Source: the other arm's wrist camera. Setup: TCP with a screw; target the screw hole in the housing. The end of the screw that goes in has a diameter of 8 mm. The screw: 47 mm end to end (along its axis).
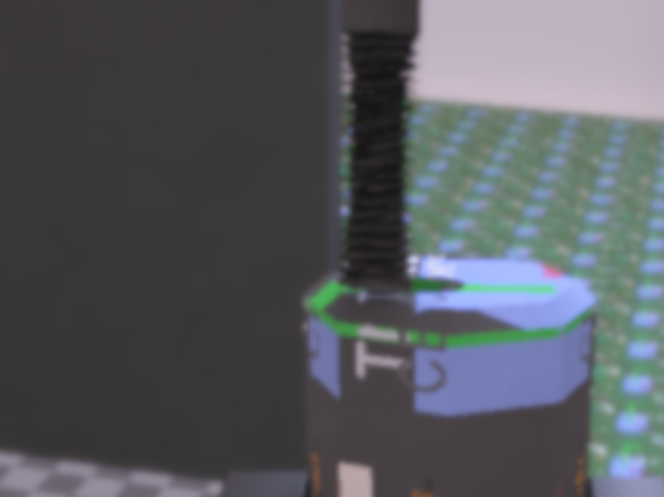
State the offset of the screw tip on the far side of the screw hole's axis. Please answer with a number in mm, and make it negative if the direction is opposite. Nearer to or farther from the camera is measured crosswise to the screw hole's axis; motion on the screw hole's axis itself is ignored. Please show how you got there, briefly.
Leading end at (375, 286), screw hole at (424, 284)
Gap along the axis ≈ 1.3 mm
Pushed straight in, it lands at (375, 299)
Its miss has a component of 15.1 px nearer to the camera
Scale that way ≈ 2.19 px/mm
Offset = 15.1 / 2.19 = 6.9 mm
Answer: -6.9
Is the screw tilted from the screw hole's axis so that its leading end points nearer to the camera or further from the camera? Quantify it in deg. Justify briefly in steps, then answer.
If it were straight, the screw would be seen about 77° from end-on
It's seen about 84° from end-on
Its rear end leans 84 - 77 = 7° further from the camera, so its leading end points nearer to the camera
Answer: nearer, 7°
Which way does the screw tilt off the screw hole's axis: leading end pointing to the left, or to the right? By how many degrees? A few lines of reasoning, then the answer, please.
Leading end at (375, 286)
20 mm back along its center line: (379, 80)
If it were straight, that would be at (373, 80)
The difference has a component of 5.3 px to the right
At about 10.45 px/mm, that's 5.3 / 10.45 = 0.5 mm
Its rear end leans asin(0.5 / 20) = 1° that way, so its leading end points to the left
Answer: left, 1°
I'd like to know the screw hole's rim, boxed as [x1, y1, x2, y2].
[383, 275, 465, 293]
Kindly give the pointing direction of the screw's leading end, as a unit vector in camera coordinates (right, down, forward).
[-0.04, 0.98, 0.19]
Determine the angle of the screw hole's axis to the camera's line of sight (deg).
77°
